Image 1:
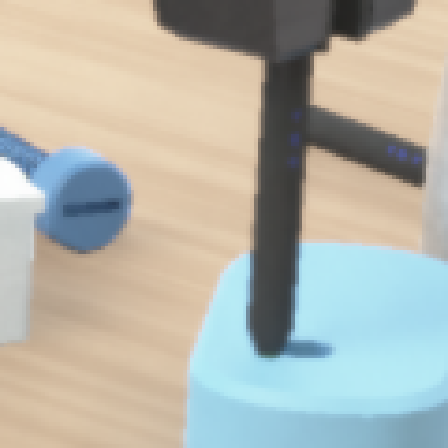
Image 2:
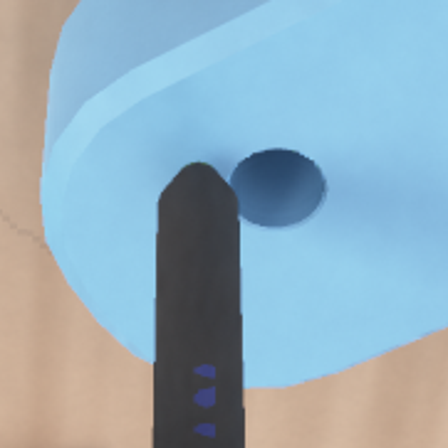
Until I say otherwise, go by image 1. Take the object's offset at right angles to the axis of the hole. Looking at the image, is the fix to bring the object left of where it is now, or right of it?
The fix is to bring it right.
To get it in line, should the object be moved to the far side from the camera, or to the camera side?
To the far side from the camera, 3 mm.
